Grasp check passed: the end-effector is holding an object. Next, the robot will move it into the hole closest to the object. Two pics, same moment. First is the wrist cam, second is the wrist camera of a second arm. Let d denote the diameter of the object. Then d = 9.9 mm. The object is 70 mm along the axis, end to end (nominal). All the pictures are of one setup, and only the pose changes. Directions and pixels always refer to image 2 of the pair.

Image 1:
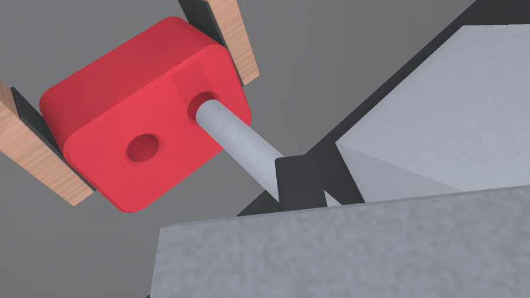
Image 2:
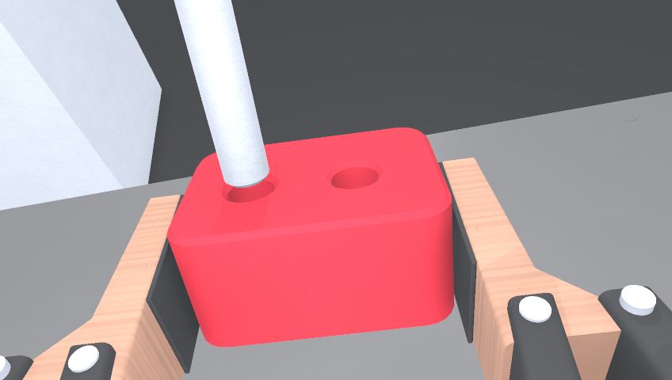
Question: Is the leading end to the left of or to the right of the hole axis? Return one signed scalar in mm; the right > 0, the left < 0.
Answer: 0.0
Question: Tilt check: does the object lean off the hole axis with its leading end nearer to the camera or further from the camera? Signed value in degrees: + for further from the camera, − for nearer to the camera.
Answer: 0
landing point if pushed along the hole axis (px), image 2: (249, 186)
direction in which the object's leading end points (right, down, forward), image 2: [0.13, 0.86, 0.50]

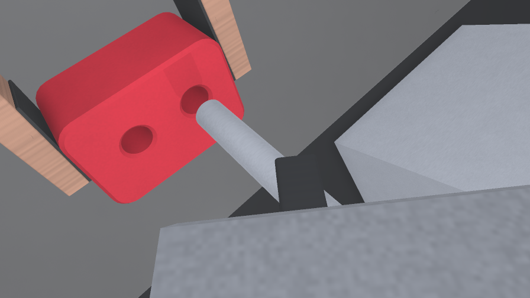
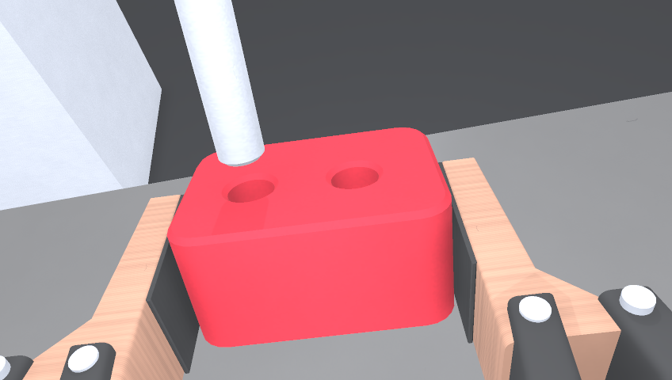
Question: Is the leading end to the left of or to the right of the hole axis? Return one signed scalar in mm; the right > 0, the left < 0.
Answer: 0.0
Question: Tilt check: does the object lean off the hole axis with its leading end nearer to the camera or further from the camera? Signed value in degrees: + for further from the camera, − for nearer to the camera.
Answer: 0
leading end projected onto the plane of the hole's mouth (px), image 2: (250, 187)
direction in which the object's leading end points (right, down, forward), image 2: [0.13, 0.86, 0.50]
